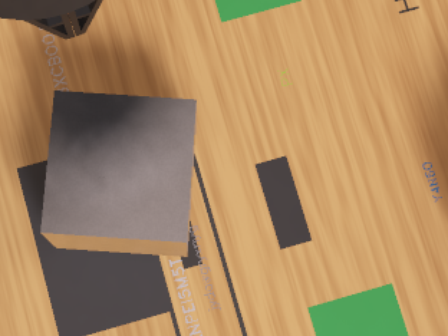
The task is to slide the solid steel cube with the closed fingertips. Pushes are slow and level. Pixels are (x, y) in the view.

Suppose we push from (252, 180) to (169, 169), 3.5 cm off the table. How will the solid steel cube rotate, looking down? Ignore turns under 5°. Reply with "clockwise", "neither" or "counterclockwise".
neither
